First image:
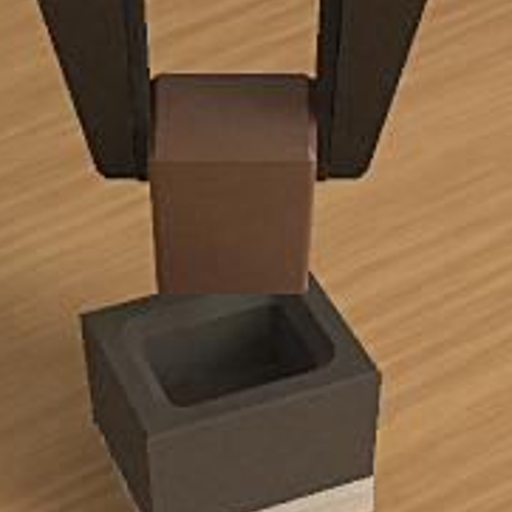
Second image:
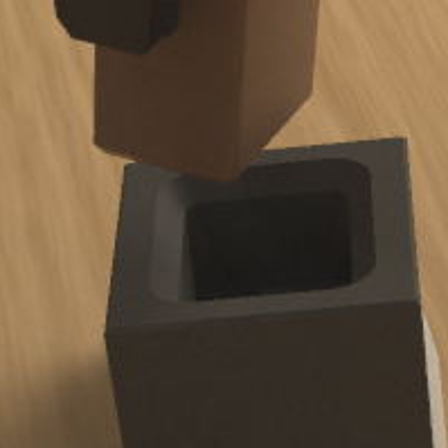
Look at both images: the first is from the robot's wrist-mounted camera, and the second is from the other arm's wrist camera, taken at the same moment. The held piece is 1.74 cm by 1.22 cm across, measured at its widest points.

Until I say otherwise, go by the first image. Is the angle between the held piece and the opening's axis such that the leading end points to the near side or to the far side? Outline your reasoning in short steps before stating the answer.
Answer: Leading end at [232, 259]
20 mm back along its center line: [232, 114]
If it were straight, that would be at [229, 92]
The difference has a component of 19.2 px to the near side
At about 5.39 px/mm, that's 19.2 / 5.39 = 3.6 mm
Its tail end leans asin(3.6 / 20) = 10° that way, so its leading end points to the far side
Answer: Far side

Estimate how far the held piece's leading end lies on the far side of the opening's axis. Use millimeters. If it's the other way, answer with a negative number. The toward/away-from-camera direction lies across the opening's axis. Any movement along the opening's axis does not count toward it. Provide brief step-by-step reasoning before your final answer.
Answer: The first image: leading end at [232, 259], opening at [227, 341]
The second image: leading end at [204, 127], opening at [263, 227]
Let g be the gap along the axis, d the offset away from the first image's camera, and s the offset to the right in the first image
s ≈ 0.8 mm
In the first image it looks 9.0 mm out along the axis: 0.78 g + 0.62 d = 9.0
In the second image it looks -3.7 mm across the axis (right is positive): -0.91 d + 0.42 s = -3.7
Solving: g = 8.0 mm, d = 4.4 mm
Answer: +4.4

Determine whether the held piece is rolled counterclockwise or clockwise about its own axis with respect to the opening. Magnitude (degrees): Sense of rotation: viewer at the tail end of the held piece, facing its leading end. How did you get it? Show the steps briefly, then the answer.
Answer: Across its leading end, its midline runs from [165, 259] to [298, 259]
Matched to the opening, that would run from [170, 278] to [293, 240]
So it's rolled about 22° clockwise
Answer: Clockwise, 22°
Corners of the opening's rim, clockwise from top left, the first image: [133, 326], [278, 287], [323, 355], [173, 398]
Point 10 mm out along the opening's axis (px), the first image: [225, 268]
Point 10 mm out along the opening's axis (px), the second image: [248, 112]
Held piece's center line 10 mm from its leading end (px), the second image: [210, 9]
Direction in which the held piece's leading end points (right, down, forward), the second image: [-0.07, 0.77, 0.64]
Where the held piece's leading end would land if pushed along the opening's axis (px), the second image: [217, 218]
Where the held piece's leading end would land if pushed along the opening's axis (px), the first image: [233, 317]
